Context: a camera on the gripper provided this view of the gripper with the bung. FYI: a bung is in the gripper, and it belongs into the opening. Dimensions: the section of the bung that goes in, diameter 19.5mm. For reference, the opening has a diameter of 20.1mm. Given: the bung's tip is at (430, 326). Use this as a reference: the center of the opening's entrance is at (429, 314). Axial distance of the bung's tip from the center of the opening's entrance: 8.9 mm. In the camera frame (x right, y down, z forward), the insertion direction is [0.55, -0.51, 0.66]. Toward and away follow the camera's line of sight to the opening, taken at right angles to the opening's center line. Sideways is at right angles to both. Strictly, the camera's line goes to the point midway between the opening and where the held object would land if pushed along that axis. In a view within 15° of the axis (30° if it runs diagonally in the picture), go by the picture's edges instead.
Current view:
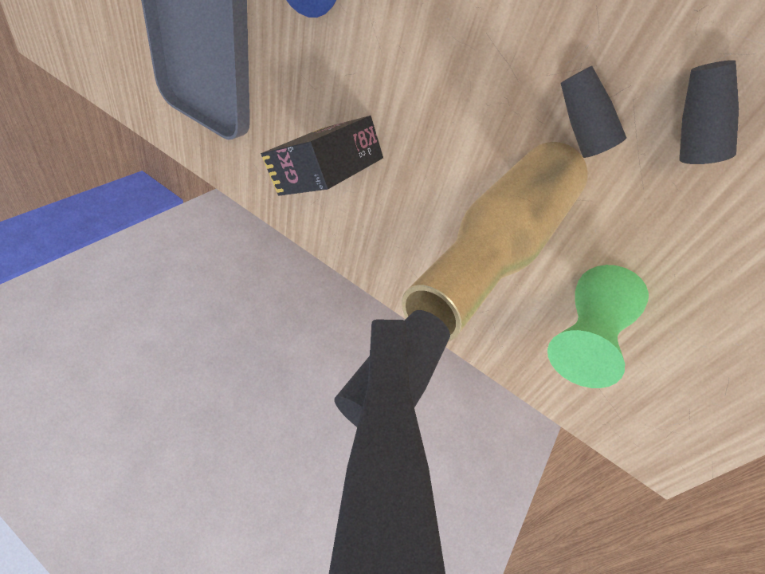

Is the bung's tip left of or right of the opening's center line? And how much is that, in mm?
right, 2.6 mm
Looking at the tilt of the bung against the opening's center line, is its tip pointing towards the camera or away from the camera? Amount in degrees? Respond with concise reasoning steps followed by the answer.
If it were straight, the bung would be seen about 49° from end-on
It's seen about 60° from end-on
Its rear end leans 60 - 49 = 11° away from the camera, so its tip points towards the camera
So: towards, 11°
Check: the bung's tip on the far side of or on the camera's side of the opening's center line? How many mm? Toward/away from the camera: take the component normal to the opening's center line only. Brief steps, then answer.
Tip at (430, 326), opening at (429, 314)
Gap along the axis ≈ 8.9 mm
Pushed straight in, it lands at (443, 311)
Its miss has a component of 11.2 px towards the camera
Scale that way ≈ 1.98 px/mm
Offset = 11.2 / 1.98 = 5.7 mm
So: camera's side, 5.7 mm
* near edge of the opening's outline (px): (443, 299)
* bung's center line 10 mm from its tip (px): (414, 348)
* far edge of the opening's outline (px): (418, 328)
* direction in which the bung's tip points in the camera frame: [0.55, -0.66, 0.51]
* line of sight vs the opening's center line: 48°
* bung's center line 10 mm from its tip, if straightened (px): (414, 344)
